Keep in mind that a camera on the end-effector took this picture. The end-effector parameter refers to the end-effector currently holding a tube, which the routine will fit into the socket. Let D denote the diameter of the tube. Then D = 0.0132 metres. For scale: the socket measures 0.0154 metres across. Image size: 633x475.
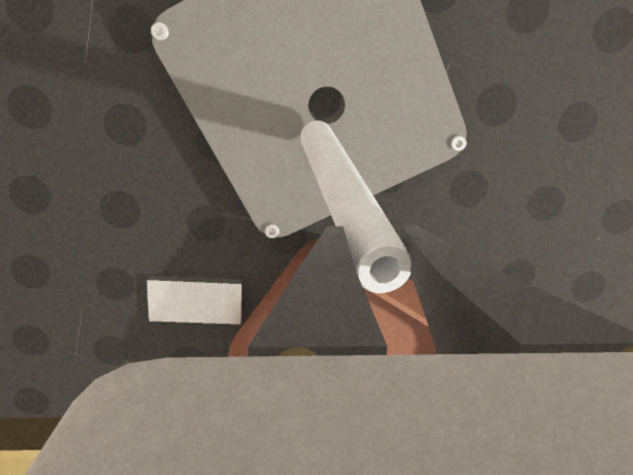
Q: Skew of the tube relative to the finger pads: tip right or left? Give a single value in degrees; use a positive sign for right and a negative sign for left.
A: -8
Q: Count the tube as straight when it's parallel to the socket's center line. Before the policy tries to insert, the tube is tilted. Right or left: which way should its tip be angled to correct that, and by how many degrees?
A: Right, 6 degrees
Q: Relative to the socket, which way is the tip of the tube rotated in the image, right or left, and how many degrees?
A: Left, 6 degrees
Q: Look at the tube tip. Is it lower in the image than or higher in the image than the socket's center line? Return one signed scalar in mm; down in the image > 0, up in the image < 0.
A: +11.0
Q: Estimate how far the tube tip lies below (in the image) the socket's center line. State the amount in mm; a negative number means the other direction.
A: +11.0
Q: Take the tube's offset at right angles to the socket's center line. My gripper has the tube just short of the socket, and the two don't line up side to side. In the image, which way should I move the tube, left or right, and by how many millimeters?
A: Right, 4.8 mm
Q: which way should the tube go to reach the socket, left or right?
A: right
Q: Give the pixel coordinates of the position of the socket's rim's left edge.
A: (308, 105)
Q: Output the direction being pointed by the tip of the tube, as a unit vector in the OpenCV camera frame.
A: [-0.15, -0.46, 0.88]
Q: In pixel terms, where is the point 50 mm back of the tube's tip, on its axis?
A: (340, 183)
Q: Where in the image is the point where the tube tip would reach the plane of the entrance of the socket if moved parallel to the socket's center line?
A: (315, 131)
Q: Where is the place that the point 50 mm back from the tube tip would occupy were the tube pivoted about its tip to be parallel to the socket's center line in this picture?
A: (325, 170)
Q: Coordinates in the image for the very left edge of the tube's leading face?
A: (300, 137)
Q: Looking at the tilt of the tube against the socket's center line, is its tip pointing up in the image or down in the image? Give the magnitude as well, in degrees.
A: up, 5 degrees
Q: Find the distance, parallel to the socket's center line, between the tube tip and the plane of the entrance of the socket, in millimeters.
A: Can't tell exactly when looking along the axis: about 0 to 13 mm. A look from the side would help.
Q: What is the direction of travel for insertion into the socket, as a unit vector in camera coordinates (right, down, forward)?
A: [-0.05, -0.38, 0.92]
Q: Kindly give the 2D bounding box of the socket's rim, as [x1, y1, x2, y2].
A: [308, 86, 345, 123]
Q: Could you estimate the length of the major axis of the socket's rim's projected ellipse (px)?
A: 38 px
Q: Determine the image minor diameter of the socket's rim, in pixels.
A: 36 px
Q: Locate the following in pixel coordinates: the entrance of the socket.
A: (326, 105)
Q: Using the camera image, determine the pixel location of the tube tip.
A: (316, 136)
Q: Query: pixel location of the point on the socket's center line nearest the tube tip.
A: (328, 109)
